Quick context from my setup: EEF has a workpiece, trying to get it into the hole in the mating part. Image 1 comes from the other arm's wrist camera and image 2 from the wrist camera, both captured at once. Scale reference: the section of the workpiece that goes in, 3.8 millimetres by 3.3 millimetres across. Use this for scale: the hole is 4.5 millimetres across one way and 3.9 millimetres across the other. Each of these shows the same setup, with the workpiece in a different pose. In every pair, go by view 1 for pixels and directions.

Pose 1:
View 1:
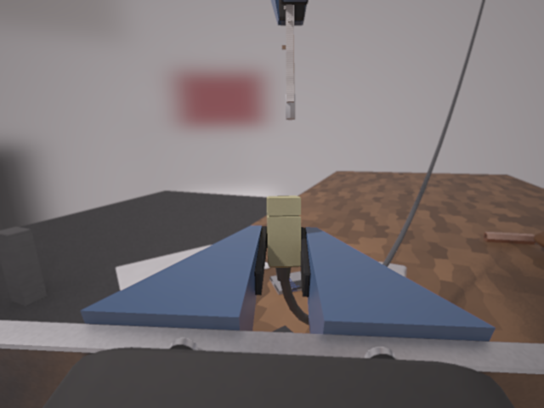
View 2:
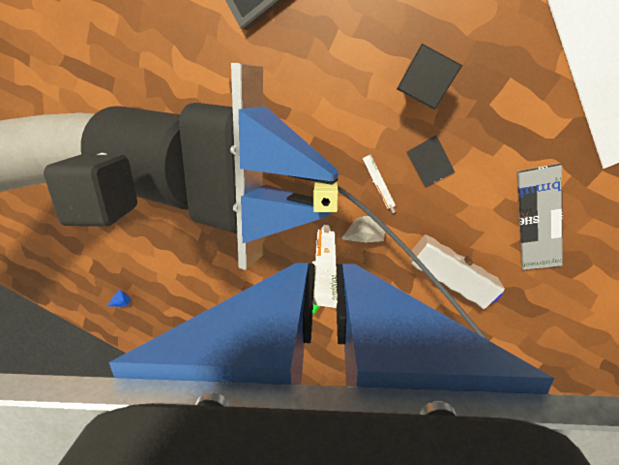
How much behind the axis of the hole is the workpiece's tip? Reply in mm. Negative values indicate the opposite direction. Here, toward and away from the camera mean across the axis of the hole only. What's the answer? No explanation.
0.5
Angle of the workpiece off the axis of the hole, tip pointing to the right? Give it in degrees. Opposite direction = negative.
0
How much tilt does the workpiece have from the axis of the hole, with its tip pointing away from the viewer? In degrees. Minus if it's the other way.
0
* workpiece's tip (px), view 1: (290, 119)
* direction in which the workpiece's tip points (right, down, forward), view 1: [0.01, 1.00, 0.07]

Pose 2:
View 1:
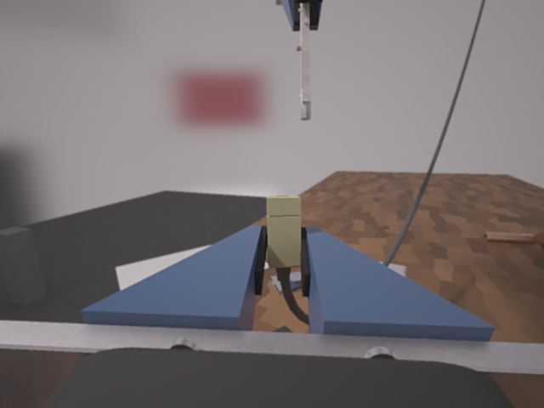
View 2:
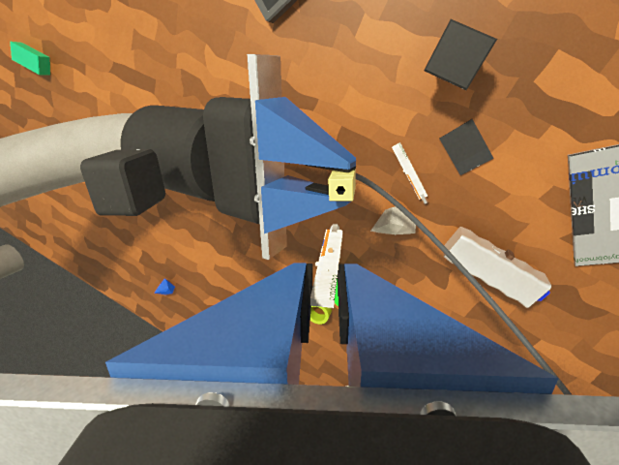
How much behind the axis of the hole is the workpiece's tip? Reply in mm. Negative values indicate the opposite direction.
0.9
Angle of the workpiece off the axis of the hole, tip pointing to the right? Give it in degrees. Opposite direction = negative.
0
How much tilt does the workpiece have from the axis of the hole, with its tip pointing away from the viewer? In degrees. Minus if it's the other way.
-2
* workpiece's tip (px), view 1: (305, 119)
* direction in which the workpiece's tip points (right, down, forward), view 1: [0.01, 1.00, 0.03]

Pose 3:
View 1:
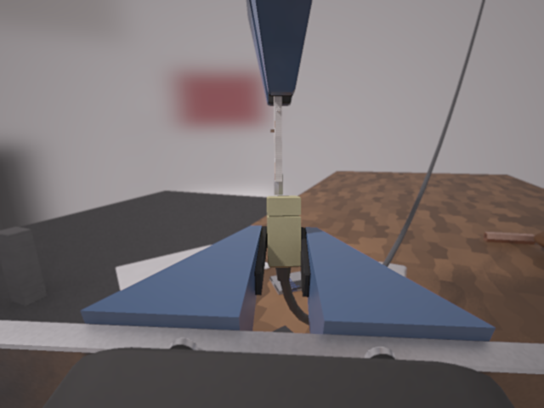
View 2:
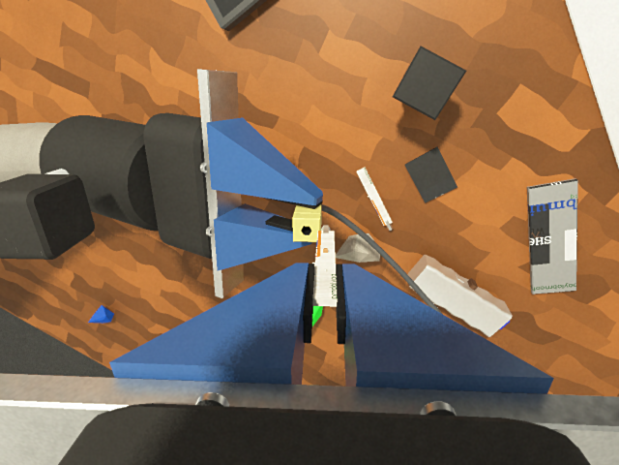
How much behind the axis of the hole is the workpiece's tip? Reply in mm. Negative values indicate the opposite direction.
8.2
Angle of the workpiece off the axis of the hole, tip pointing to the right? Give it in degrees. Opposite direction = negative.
0
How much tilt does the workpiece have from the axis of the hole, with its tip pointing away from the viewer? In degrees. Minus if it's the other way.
-1
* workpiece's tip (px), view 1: (278, 194)
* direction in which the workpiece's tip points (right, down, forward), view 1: [0.01, 1.00, 0.05]

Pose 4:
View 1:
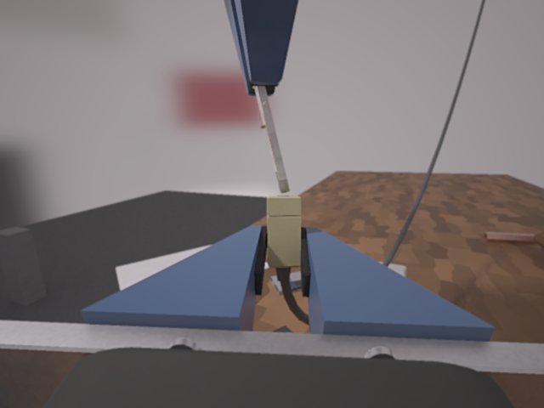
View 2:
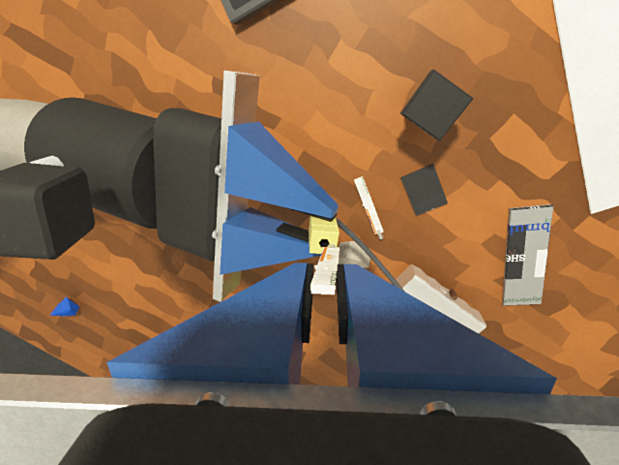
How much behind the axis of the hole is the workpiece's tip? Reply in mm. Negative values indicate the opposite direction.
3.6
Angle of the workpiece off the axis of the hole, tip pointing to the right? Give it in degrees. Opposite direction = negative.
13
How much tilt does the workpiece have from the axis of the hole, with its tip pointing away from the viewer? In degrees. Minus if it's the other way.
11
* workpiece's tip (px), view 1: (285, 192)
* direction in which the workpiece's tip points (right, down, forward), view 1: [0.24, 0.94, 0.23]

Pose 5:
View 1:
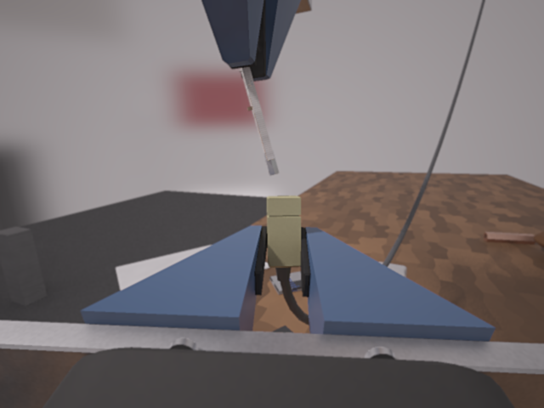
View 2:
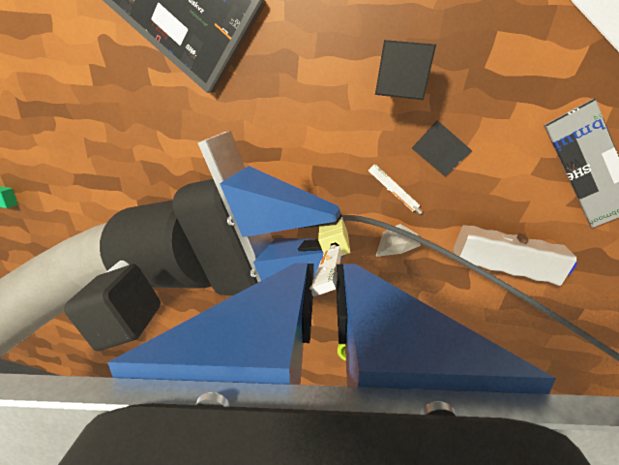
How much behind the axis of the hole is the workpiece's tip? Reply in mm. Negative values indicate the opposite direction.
0.4
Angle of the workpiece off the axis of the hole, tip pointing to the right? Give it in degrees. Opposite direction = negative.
15
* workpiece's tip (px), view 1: (274, 174)
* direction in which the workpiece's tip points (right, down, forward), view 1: [0.27, 0.96, 0.06]

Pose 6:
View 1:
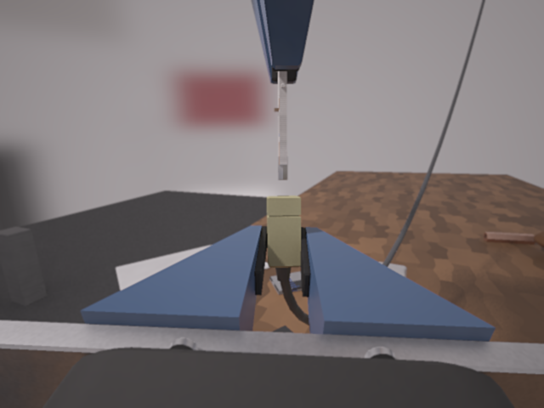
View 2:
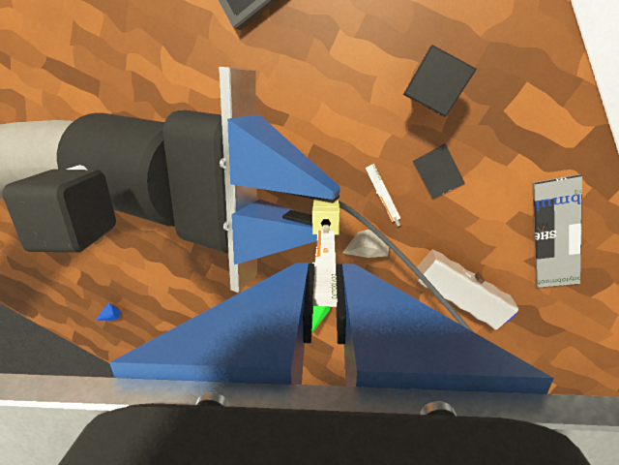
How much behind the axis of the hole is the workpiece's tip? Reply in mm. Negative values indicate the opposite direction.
0.0
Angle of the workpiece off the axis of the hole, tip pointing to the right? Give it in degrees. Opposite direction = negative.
0
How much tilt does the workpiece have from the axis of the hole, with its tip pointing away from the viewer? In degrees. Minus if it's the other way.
0
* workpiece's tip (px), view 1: (282, 179)
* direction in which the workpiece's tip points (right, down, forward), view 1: [0.01, 1.00, 0.07]
